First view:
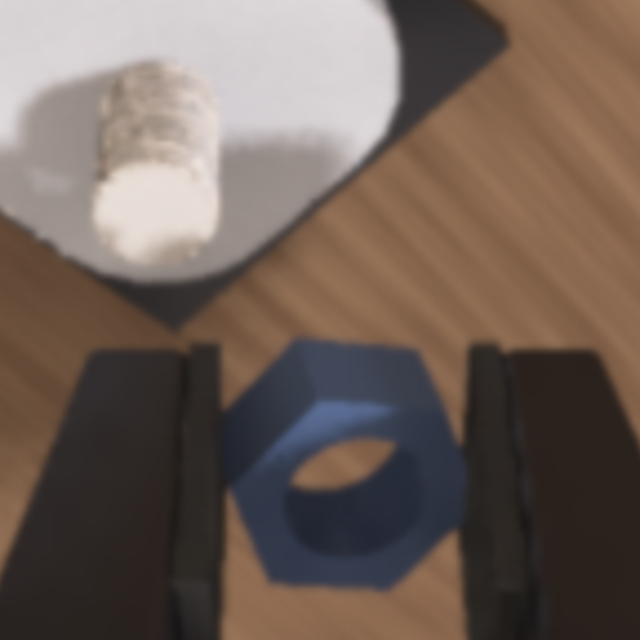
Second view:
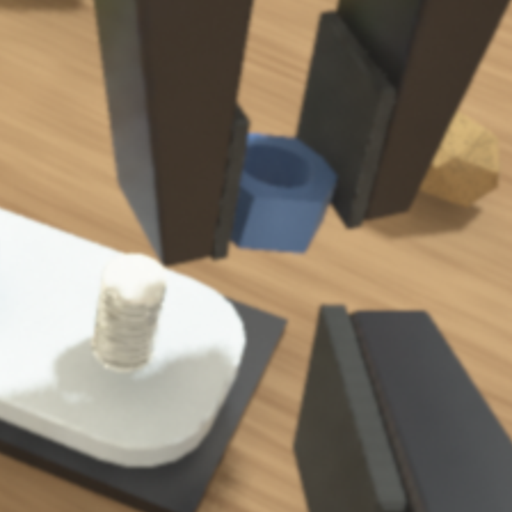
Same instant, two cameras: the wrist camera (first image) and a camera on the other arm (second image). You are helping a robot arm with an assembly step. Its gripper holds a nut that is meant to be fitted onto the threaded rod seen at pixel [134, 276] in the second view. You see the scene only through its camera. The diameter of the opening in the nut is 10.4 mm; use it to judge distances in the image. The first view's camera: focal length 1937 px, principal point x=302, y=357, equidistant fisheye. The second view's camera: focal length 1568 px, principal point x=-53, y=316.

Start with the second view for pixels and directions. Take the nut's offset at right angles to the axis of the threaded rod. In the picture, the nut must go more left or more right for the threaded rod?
More left
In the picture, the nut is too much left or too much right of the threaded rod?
Too much right
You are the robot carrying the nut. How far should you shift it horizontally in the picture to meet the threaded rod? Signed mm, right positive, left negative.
-15.4 mm
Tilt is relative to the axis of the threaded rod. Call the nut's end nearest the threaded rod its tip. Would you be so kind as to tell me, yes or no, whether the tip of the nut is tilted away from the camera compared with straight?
No
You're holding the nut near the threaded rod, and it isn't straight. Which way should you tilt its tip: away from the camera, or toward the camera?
away
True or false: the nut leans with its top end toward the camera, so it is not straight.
False
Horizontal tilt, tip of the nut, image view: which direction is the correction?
Right
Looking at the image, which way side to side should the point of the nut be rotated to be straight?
Right
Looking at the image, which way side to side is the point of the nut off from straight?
Left
